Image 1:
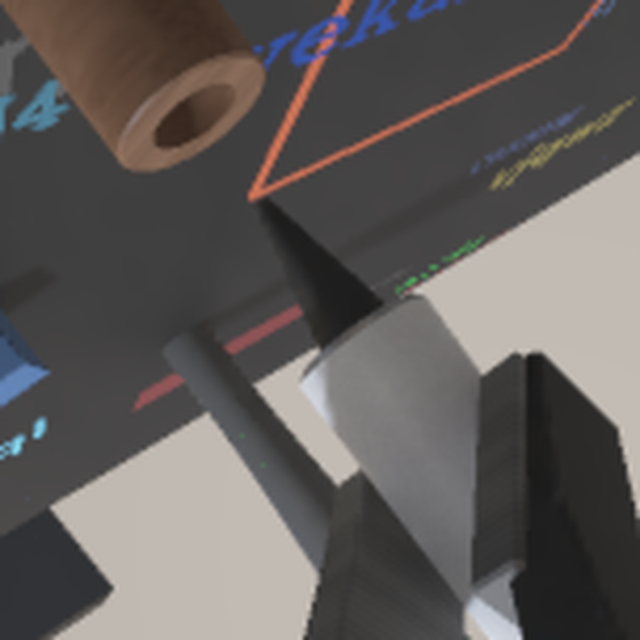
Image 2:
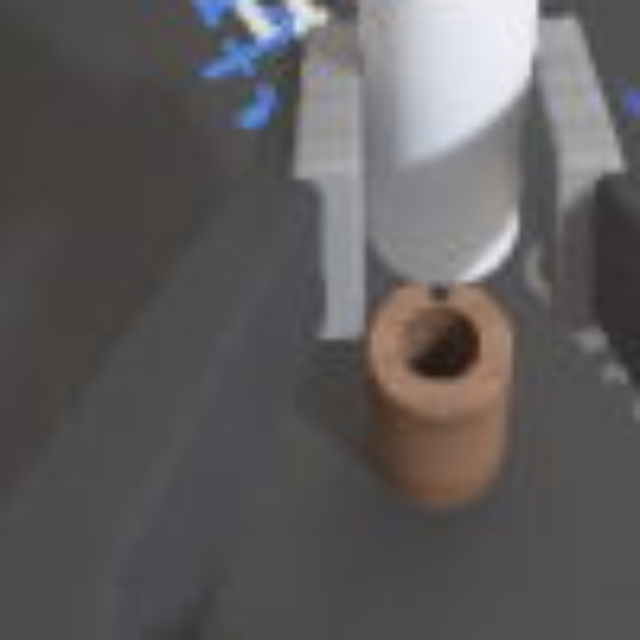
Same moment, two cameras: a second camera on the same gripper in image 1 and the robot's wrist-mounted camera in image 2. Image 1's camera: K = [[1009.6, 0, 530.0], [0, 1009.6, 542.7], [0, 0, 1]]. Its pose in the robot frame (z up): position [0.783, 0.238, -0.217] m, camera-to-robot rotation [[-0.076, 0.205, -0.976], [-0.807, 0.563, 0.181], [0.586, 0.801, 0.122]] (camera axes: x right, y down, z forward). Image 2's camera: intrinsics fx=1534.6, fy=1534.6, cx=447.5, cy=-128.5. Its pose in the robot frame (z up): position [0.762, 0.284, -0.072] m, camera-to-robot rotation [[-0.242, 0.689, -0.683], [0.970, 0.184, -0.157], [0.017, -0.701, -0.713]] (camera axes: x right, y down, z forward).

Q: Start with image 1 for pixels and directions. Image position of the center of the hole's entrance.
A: (195, 116)
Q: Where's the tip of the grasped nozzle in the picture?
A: (261, 203)
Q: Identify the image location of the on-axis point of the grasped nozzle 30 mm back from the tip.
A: (419, 417)
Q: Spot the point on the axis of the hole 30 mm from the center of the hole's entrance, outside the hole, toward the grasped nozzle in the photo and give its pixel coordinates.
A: (356, 336)
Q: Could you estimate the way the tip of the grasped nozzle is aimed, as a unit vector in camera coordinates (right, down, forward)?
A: [-0.59, -0.80, -0.12]
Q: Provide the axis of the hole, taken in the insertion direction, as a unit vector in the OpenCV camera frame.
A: [-0.59, -0.80, -0.12]
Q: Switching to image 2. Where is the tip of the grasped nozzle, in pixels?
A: (439, 298)
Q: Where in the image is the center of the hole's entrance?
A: (440, 343)
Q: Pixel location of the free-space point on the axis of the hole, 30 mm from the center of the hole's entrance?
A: (443, 223)
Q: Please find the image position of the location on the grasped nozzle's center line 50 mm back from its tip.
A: (446, 60)
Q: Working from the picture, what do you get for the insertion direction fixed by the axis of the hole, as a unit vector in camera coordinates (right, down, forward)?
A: [-0.02, 0.70, 0.71]
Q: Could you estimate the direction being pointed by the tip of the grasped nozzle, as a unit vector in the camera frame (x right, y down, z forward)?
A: [-0.02, 0.70, 0.71]
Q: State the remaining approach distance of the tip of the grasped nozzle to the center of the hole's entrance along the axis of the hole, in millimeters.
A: 12 mm
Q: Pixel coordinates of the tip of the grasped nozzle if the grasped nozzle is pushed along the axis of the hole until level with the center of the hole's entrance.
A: (438, 341)
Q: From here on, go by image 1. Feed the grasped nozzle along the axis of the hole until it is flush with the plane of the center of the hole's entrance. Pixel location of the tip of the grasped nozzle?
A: (197, 115)
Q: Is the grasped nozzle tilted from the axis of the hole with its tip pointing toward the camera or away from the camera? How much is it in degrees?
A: 0°
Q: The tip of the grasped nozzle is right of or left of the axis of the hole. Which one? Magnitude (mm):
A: 0 mm
